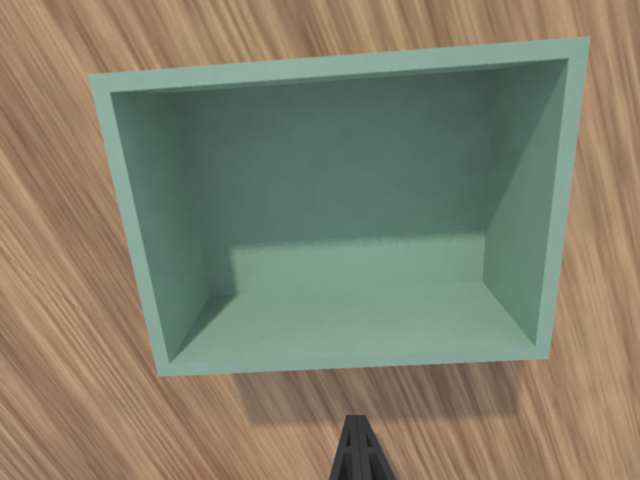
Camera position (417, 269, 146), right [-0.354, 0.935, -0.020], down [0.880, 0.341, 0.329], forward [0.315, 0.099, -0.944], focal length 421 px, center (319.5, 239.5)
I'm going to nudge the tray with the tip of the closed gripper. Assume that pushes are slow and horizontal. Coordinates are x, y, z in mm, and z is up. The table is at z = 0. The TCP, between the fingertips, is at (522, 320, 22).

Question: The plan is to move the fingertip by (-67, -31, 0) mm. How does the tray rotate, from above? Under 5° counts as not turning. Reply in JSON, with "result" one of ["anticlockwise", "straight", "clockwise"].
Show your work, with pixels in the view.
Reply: The push goes from (355, 426) to (346, 236).
In the view, it goes mostly up.
The center of mass is at (339, 203). Projected to the push's height, it's at (340, 207).
The push's line passes through the center of mass.
Pushing up, through the center of mass, slides it with almost no turn.
Answer: {"result": "straight"}

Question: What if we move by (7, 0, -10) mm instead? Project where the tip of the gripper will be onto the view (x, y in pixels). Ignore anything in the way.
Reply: (347, 421)
